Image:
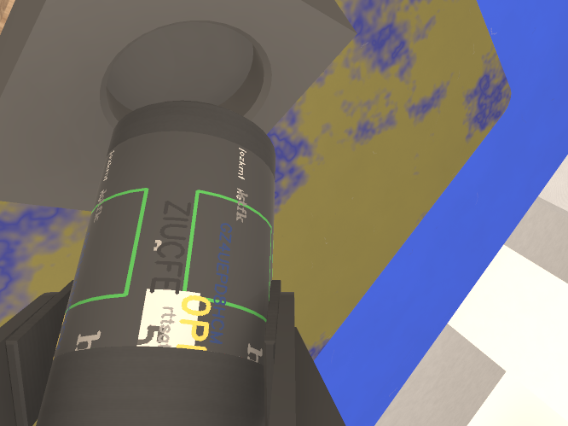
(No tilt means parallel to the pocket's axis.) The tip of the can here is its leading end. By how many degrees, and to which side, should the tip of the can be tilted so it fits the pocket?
20° to the left

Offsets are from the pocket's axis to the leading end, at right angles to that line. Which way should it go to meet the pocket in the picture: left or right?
Right

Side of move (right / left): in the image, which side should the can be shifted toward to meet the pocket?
Right

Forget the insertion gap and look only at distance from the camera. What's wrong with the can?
Too far from the camera.
